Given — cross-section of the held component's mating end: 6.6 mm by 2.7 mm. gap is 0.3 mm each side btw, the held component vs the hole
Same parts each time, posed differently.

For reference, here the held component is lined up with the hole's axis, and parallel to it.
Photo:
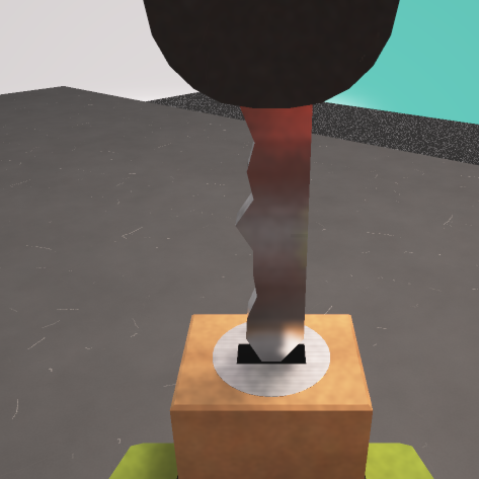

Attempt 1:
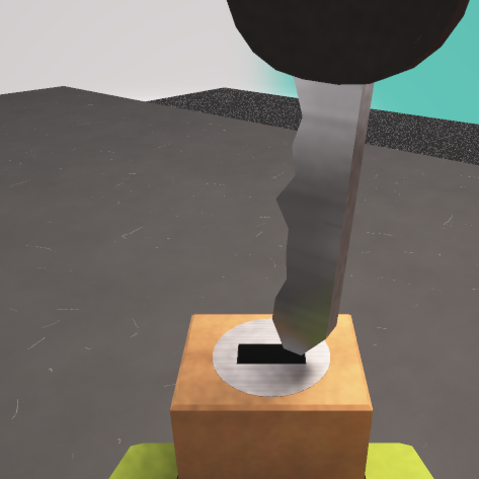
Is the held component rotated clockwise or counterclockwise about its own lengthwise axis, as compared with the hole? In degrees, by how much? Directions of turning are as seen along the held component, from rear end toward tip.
Clockwise, 29°
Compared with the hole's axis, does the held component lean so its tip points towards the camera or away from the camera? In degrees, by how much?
Towards, 2°
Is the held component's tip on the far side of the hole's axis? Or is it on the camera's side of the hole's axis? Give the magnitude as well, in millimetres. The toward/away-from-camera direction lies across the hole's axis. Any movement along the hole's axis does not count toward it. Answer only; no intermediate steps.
Camera's side, 1.1 mm
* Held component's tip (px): (298, 344)
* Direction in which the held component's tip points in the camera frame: [-0.07, 0.89, 0.44]
